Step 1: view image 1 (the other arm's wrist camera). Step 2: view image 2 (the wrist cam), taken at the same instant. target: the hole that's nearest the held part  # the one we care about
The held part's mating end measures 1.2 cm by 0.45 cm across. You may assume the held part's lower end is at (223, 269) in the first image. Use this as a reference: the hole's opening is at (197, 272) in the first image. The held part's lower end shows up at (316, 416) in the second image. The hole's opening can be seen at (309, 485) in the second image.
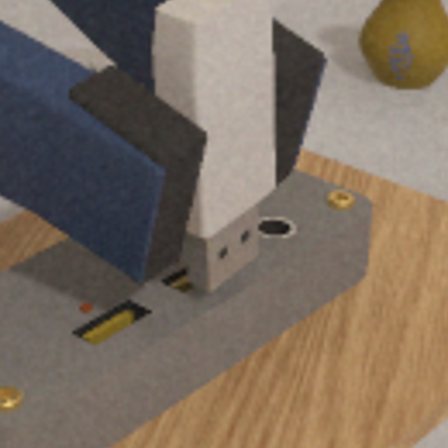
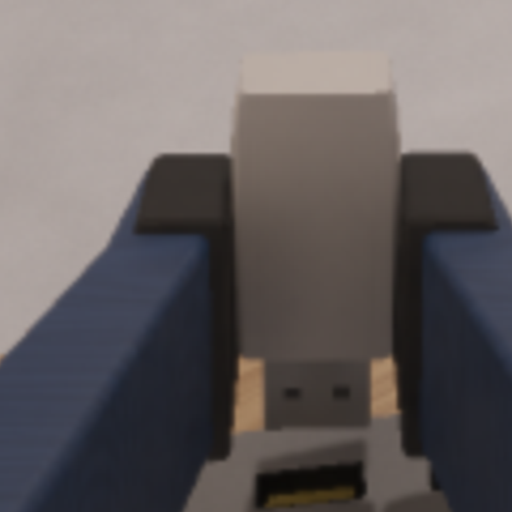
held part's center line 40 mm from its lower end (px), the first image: (213, 39)
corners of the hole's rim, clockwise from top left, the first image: (159, 281), (211, 252), (235, 262), (183, 293)
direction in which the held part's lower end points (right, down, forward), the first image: [0.03, 0.78, 0.62]
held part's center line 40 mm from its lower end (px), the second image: (315, 126)
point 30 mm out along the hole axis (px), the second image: (266, 285)
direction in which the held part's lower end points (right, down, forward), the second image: [-0.01, 0.89, 0.45]
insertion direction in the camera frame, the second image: [0.13, 0.87, 0.48]
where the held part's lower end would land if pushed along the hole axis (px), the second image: (321, 438)
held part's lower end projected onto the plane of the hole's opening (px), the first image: (223, 289)
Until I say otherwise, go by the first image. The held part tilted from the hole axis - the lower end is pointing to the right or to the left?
right
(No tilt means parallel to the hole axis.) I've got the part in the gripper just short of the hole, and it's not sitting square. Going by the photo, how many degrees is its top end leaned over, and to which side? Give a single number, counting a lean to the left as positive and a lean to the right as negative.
3.5°
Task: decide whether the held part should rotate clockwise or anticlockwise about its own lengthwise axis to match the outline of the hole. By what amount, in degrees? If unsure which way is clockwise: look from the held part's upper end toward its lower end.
0.0 degrees
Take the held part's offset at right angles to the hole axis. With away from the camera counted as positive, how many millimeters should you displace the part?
5.1 mm
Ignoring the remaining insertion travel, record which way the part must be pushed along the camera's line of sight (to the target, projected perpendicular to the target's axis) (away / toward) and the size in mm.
Away, 5.1 mm
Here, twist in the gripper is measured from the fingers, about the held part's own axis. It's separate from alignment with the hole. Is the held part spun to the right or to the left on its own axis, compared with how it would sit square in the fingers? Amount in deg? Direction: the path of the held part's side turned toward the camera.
0.0 degrees
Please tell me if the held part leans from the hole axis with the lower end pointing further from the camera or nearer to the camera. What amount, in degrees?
further, 7.7 degrees
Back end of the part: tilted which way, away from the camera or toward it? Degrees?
Toward the camera, 7.7°
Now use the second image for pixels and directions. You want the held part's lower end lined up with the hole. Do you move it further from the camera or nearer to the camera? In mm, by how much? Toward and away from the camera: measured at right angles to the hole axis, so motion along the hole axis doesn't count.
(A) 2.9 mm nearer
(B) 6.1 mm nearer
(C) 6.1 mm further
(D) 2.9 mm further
B
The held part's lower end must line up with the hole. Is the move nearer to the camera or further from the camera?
nearer
